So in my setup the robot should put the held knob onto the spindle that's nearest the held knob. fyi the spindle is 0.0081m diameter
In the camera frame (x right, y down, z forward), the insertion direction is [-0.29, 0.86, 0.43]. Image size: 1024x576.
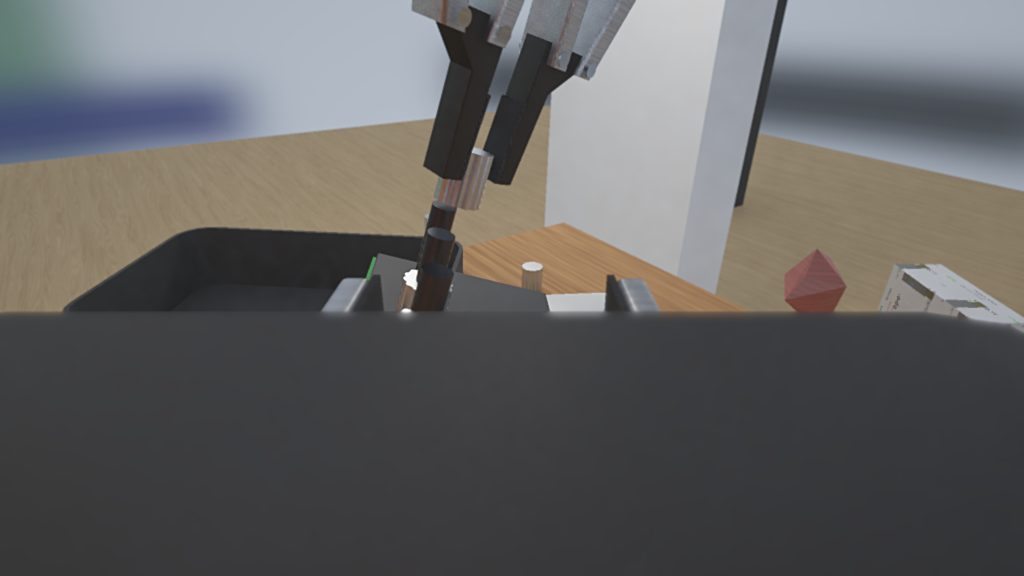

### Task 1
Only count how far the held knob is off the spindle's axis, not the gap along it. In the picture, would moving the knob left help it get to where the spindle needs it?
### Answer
Yes
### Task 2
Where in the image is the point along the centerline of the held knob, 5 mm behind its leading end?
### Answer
(460,187)
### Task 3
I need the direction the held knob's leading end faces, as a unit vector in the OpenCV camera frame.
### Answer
[-0.29, 0.90, 0.32]
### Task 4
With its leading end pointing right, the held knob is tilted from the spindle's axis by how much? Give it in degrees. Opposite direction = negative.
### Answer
0.1
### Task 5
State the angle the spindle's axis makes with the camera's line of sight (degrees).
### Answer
70.7
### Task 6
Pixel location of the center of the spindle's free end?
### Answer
(444,205)
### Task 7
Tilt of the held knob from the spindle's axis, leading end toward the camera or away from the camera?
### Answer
toward
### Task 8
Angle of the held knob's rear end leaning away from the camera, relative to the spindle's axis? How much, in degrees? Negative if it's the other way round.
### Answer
6.4
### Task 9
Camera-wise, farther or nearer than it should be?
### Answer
Nearer
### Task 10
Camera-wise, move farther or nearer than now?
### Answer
Farther
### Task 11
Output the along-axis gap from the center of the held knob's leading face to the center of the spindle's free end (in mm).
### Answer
3.1
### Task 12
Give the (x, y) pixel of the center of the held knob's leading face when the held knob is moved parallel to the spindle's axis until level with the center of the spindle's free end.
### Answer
(454,211)
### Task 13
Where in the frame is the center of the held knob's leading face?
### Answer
(456,202)
